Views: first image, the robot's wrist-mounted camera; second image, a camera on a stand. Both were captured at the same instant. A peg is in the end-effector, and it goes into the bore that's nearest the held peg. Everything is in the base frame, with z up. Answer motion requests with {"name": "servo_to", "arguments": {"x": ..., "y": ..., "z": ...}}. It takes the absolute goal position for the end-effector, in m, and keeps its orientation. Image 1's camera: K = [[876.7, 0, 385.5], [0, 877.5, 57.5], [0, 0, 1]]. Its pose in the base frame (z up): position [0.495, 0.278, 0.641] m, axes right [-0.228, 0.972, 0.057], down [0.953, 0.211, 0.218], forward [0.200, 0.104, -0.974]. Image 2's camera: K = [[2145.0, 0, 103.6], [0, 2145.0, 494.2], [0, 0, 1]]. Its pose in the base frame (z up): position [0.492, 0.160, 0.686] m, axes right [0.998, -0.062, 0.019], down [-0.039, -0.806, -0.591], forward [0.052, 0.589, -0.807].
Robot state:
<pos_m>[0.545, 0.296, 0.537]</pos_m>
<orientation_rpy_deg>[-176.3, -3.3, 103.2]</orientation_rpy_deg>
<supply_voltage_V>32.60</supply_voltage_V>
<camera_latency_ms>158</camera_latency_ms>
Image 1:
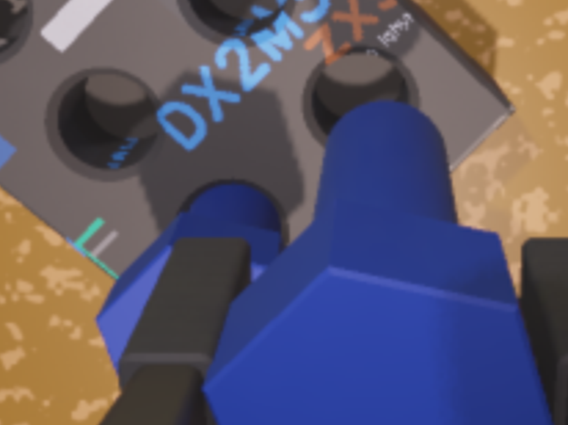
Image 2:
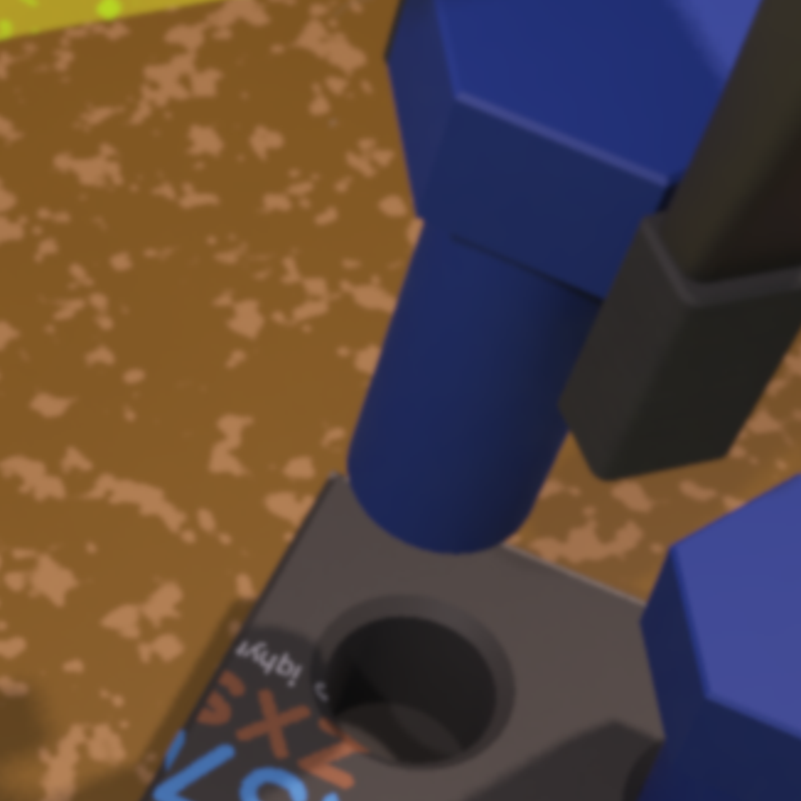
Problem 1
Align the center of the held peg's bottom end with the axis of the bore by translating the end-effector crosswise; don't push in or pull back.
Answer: {"name": "servo_to", "arguments": {"x": 0.547, "y": 0.293, "z": 0.537}}
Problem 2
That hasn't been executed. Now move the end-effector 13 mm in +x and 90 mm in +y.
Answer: {"name": "servo_to", "arguments": {"x": 0.558, "y": 0.386, "z": 0.537}}
